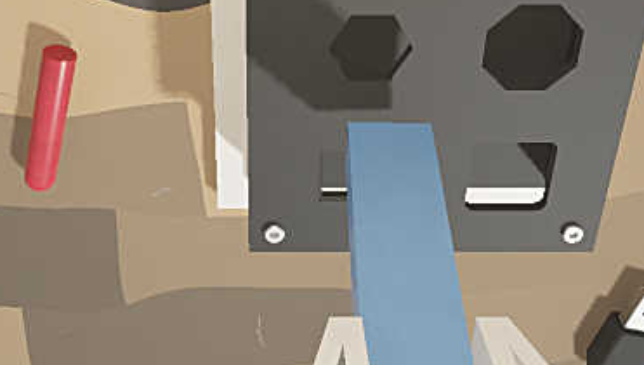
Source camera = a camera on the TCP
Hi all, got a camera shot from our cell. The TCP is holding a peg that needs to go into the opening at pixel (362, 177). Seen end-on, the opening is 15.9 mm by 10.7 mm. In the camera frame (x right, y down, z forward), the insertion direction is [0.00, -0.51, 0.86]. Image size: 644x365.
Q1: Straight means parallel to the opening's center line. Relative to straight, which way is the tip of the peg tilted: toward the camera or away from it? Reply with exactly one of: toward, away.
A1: toward
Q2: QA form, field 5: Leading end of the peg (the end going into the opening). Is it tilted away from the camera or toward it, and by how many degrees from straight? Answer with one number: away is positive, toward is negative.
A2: -7°
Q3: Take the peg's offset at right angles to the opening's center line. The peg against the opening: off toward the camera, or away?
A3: toward the camera
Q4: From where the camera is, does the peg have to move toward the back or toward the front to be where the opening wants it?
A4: back
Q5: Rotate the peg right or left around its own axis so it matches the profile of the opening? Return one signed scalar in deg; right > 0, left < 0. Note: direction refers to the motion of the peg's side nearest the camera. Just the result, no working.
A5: 0
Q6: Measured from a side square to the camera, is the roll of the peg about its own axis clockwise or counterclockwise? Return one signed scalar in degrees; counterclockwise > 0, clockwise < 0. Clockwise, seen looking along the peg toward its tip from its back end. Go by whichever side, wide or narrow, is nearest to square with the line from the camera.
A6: -9
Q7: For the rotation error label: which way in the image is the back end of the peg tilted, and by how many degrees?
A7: Left, 4°
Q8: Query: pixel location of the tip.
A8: [387, 143]
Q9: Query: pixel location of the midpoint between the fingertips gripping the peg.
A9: [413, 363]
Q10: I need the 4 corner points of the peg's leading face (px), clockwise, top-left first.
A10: [348, 122], [431, 123], [425, 164], [345, 162]
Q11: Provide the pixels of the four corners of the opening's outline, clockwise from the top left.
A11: [323, 155], [403, 155], [399, 198], [322, 198]
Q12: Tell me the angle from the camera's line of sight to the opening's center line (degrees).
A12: 36 degrees
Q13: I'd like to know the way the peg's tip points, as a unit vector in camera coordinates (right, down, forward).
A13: [0.04, -0.61, 0.79]
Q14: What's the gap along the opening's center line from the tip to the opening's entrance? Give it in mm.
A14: 9.2 mm
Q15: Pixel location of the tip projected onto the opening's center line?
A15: [366, 204]
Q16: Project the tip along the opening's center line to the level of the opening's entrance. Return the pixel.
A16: [381, 117]
